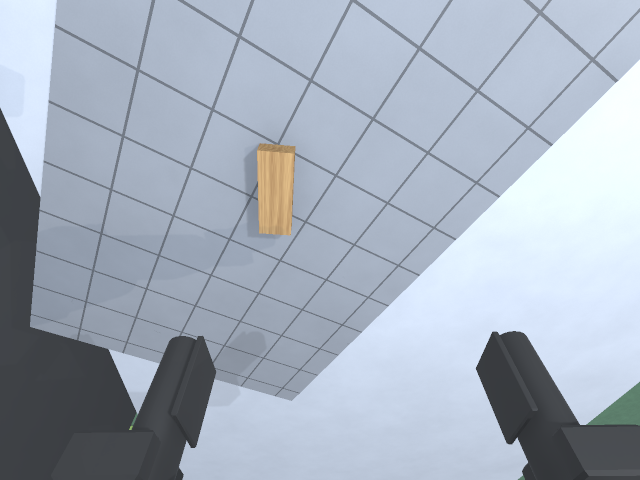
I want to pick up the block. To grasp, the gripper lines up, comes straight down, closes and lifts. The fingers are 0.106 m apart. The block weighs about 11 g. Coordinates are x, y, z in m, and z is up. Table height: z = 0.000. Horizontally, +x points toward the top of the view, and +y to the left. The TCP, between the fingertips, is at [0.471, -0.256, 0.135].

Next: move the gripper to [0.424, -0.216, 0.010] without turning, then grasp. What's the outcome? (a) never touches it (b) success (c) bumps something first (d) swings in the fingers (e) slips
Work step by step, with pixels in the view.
Open fingertips: [212, 250] and [349, 247]
Their height above the table: 0.010 m
Way in: clear.
Between the pads: nothing. They close 0.003 m to the side of it.
Answer: a
